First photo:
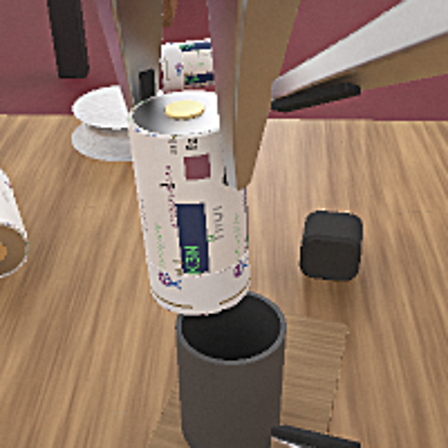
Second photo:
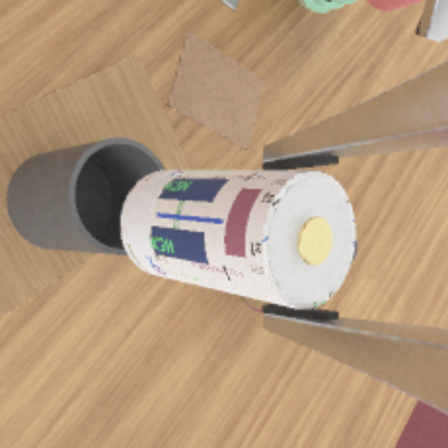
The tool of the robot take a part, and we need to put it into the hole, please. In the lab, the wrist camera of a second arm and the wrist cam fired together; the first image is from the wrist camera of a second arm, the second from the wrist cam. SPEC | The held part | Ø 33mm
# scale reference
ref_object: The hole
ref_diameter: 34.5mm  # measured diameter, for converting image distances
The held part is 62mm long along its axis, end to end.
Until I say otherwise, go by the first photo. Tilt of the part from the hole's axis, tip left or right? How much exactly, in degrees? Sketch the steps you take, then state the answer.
Tip at x=200, y=284
50 mm back along its center line: x=188, y=147
If it were straight, that would be at x=196, y=151
The difference has a component of 8.5 px left
At about 3.45 px/mm, that's 8.5 / 3.45 = 2.5 mm
Its tail end leans asin(2.5 / 50) = 3° that way, so its tip points right
Answer: 3° right
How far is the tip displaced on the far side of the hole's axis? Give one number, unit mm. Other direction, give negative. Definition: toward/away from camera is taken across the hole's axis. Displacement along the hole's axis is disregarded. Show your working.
The first photo: tip at x=200, y=284, hole at x=230, y=324
The second photo: tip at x=165, y=223, hole at x=123, y=196
Let g be the gap along the axis, d the offset away from the first photo's camera, and s the offset to the right in the first photo
s ≈ -10.1 mm
In the first photo it looks 13.2 mm out along the axis: 0.73 g + 0.68 d + 0.02 s = 13.2
In the second photo it looks 12.3 mm out along the axis: 0.51 g - 0.65 d - 0.57 s = 12.3
Solving: g = 16.0 mm, d = 2.5 mm
Answer: 2.5
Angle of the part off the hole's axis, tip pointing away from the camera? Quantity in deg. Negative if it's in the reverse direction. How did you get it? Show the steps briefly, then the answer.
If it were straight, the part would be seen about 50° from end-on
It's seen about 53° from end-on
Its tail end leans 53 - 50 = 3° farther from the camera, so its tip points closer to the camera
Answer: -3
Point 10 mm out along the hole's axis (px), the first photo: x=231, y=302
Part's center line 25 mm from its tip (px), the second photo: x=216, y=229
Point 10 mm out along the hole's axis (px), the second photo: x=140, y=195
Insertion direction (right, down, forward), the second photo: [-0.65, -0.02, 0.76]
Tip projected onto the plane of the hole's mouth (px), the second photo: x=138, y=223
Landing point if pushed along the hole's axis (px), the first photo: x=201, y=320
